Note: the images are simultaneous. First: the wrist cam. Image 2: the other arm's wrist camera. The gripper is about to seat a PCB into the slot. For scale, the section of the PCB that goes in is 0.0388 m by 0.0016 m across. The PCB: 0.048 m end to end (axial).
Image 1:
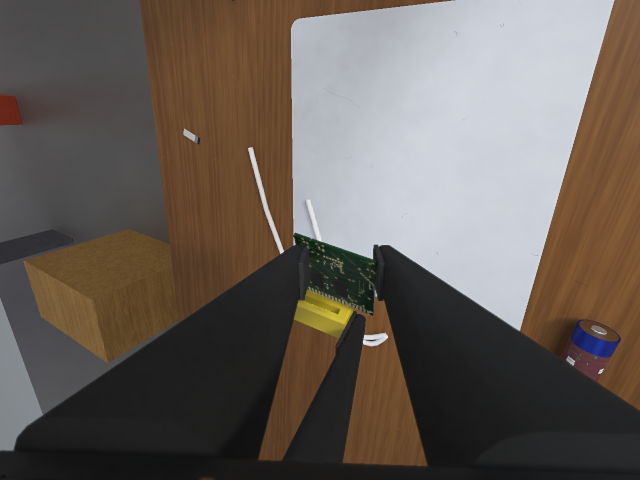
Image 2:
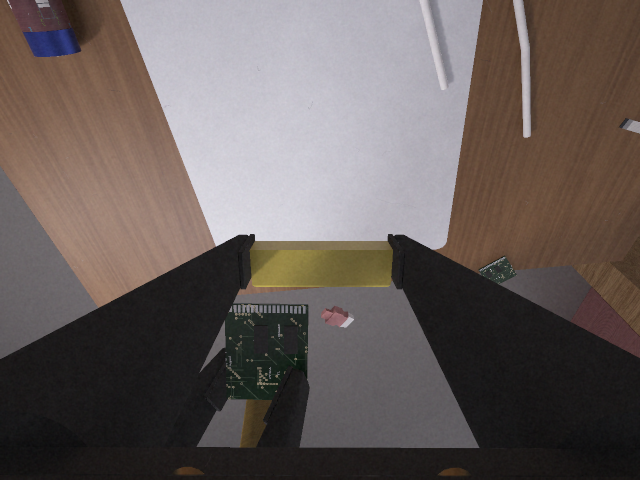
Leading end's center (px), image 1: (339, 301)
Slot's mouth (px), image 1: (307, 299)
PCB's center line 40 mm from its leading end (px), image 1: (334, 258)
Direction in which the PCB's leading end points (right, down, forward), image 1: [0.10, 0.61, 0.78]
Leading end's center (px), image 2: (266, 303)
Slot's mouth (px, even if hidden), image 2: (311, 282)
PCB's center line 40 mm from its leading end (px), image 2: (266, 383)
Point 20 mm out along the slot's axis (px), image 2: (312, 321)
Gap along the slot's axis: 11 mm
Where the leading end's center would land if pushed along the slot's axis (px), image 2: (265, 283)
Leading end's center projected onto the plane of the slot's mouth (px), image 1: (339, 312)
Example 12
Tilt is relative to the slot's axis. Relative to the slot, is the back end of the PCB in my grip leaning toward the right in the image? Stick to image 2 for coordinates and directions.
No
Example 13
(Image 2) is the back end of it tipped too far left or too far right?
left
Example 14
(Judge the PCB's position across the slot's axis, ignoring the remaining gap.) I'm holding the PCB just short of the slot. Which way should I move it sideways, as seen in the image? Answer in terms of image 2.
Right.
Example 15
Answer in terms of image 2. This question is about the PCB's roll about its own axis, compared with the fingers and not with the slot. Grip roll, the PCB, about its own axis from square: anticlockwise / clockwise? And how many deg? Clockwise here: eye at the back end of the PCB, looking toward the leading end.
Clockwise, 25°
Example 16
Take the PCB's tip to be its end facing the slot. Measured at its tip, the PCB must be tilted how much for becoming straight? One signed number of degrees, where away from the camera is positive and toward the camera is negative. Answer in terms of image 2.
-9°
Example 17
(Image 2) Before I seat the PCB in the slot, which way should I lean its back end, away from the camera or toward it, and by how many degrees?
Away from the camera, by 9 degrees.
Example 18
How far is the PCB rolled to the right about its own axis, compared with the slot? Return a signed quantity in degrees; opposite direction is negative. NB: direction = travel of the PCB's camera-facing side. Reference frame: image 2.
1
